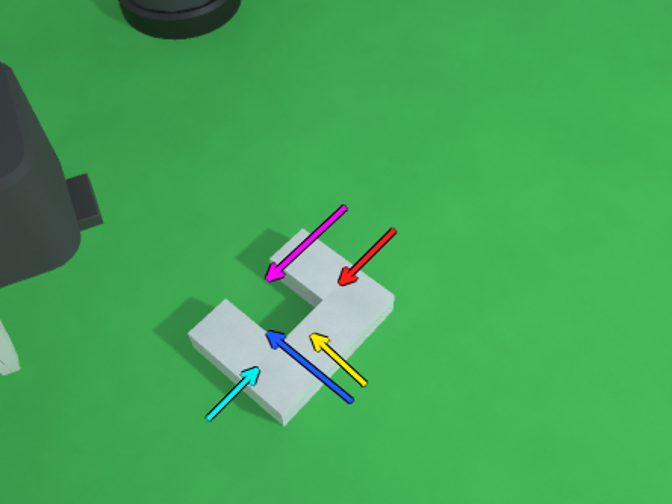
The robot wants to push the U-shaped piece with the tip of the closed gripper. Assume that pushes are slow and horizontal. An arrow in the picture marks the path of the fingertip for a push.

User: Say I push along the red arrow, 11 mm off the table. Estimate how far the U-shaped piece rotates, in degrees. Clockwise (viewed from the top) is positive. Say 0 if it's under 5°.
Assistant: 0
